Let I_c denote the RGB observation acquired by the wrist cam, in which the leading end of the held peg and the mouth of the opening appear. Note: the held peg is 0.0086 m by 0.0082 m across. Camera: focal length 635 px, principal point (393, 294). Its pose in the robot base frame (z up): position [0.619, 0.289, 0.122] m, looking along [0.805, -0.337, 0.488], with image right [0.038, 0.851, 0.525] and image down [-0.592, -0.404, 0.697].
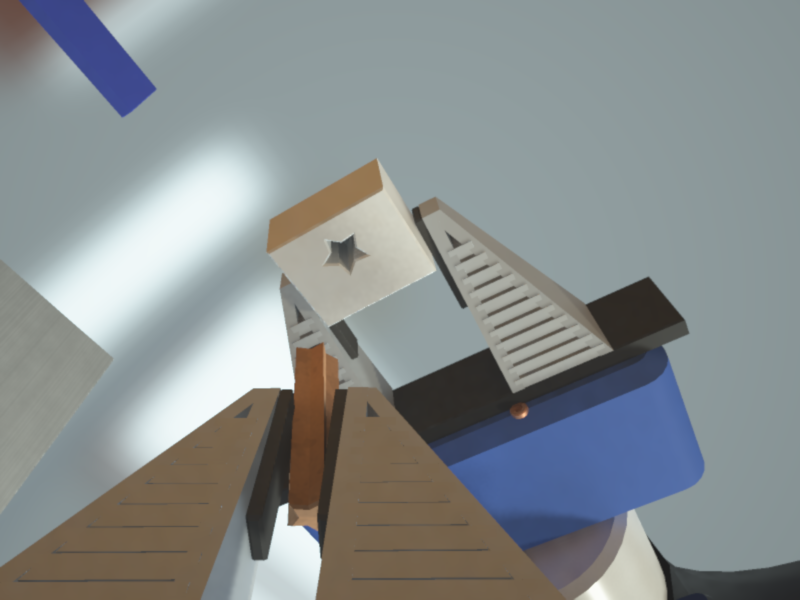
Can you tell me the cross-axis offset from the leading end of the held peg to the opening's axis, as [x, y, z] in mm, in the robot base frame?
[1.2, 8.7, -0.3]
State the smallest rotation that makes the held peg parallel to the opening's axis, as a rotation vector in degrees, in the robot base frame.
[0, 0, -1]
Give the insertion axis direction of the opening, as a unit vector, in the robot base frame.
[0.99, -0.13, -0.06]
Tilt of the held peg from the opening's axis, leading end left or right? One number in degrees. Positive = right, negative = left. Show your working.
Leading end at (314, 356)
30 mm back along its center line: (313, 484)
If it were straight, that would be at (316, 482)
The difference has a component of 3.3 px left
At about 6.45 px/mm, that's 3.3 / 6.45 = 0.5 mm
Its tail end leans asin(0.5 / 30) = 1° that way, so its leading end points right
Answer: +1
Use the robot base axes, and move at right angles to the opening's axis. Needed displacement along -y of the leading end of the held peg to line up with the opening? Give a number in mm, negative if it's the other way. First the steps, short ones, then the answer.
Move right ≈ 7.2 mm, along [0.15, 0.83, 0.54]
Move farther from the camera ≈ -5.0 mm, along [-0.02, -0.54, 0.84]
y: 7.2 × 0.83 + -5.0 × -0.54 = 8.7 mm
Answer: -8.7
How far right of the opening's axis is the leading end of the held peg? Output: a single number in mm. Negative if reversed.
-7.2
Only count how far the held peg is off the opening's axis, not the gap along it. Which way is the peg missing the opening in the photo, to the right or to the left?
It's missing it to the left.
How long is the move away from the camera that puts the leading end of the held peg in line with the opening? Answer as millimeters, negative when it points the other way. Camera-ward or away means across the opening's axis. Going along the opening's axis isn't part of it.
-5.0
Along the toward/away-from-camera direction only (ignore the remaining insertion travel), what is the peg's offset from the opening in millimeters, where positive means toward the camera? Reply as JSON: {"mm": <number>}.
{"mm": -5.0}
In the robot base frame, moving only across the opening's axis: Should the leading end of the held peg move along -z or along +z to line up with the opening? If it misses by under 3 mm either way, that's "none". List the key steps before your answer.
Move right ≈ 7.2 mm, along [0.15, 0.83, 0.54]
Move farther from the camera ≈ -5.0 mm, along [-0.02, -0.54, 0.84]
z: 7.2 × 0.54 + -5.0 × 0.84 = -0.3 mm
Answer: none
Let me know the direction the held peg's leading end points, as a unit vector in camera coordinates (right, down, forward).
[-0.09, -0.59, 0.80]
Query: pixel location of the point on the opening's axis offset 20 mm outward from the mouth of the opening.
(348, 305)
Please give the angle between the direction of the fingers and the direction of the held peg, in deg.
11 deg
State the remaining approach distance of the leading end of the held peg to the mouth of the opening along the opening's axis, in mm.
29.6 mm
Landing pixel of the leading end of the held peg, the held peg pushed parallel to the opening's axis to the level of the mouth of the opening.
(313, 273)
